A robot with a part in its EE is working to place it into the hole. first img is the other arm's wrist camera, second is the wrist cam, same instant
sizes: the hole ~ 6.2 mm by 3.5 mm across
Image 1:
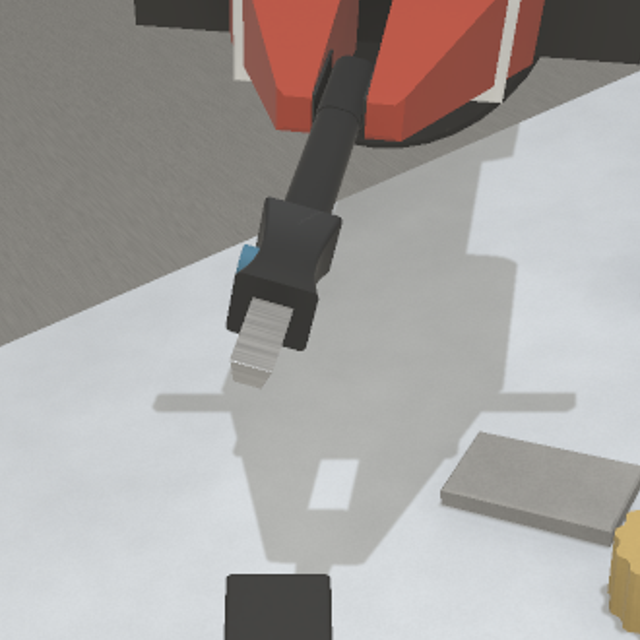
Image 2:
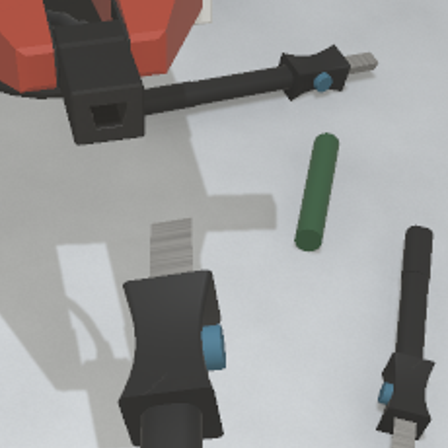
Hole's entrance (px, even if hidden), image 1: [278, 593]
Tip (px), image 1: [249, 375]
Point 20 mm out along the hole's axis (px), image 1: [278, 453]
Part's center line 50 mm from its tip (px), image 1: [319, 175]
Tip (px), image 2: [173, 229]
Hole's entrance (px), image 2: [109, 116]
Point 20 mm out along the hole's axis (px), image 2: [130, 185]
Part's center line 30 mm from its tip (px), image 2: [171, 401]
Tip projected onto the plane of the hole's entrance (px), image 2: [133, 111]
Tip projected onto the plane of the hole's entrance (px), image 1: [244, 592]
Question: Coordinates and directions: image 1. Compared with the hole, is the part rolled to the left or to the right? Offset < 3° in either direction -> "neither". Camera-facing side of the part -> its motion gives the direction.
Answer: Right
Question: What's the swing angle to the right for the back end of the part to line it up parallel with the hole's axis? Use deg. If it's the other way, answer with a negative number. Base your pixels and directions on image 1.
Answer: -12
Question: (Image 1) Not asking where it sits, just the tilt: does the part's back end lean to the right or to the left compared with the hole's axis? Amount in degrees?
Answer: Right, 12°
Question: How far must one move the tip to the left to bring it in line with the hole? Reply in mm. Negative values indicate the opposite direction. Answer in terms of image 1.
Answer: -3.8
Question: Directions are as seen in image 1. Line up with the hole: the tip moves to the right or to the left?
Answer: Right
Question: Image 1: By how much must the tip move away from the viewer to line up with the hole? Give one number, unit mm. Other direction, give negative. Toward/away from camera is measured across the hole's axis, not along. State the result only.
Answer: +0.1
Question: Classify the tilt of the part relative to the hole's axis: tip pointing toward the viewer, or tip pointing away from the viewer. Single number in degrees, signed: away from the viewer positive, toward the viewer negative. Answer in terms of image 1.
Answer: -8
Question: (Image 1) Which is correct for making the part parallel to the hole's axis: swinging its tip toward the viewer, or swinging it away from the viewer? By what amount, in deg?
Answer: Away, 8°
